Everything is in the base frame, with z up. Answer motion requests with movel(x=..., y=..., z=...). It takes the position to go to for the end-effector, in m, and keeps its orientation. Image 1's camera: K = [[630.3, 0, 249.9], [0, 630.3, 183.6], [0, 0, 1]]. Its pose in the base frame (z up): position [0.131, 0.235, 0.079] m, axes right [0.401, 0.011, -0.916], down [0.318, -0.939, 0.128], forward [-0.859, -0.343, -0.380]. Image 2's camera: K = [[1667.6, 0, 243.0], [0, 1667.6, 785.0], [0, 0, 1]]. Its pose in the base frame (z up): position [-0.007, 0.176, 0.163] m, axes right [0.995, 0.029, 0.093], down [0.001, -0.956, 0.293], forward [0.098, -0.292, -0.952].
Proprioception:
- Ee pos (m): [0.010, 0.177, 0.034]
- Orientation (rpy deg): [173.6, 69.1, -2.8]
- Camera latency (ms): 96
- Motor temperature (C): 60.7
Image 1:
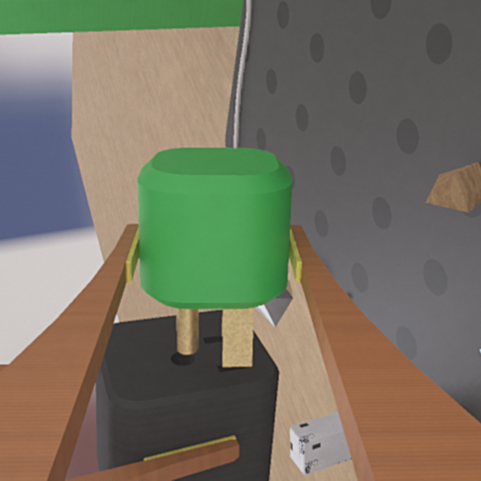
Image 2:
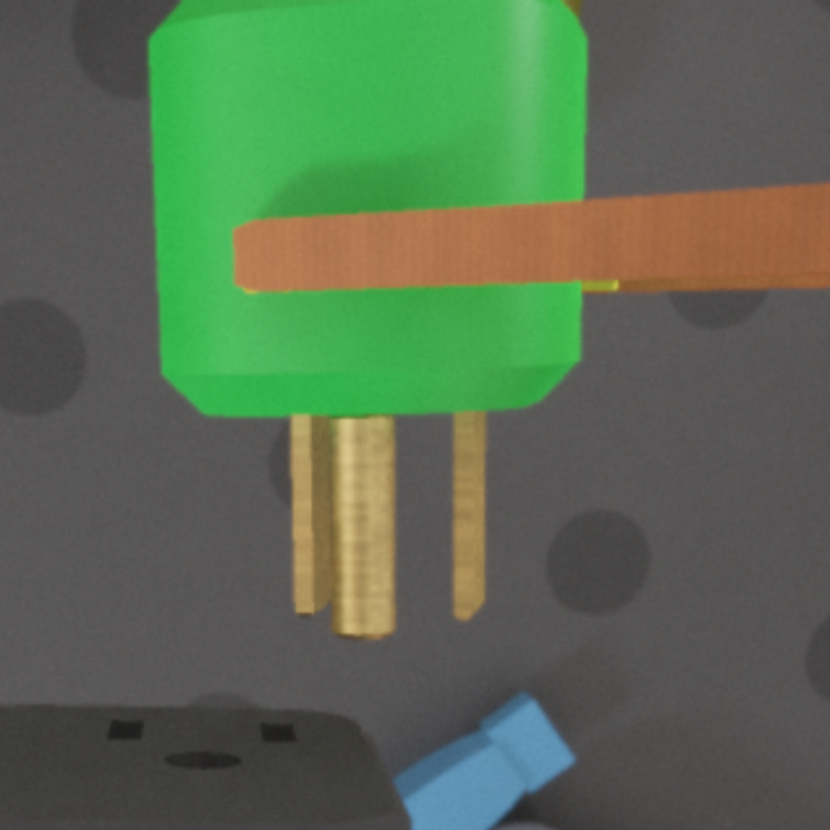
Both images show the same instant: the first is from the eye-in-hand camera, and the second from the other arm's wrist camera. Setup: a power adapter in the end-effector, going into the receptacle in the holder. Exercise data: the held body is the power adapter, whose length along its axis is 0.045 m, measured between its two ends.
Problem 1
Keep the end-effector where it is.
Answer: movel(x=0.010, y=0.177, z=0.034)
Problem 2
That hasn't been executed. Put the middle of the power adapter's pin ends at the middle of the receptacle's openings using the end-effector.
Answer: movel(x=-0.003, y=0.166, z=0.031)
